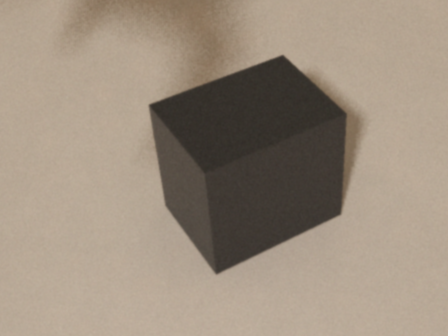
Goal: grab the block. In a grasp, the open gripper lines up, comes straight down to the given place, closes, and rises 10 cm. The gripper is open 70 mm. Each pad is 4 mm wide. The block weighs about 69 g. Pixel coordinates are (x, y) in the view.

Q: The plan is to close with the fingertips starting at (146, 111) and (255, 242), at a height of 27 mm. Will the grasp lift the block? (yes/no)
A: yes
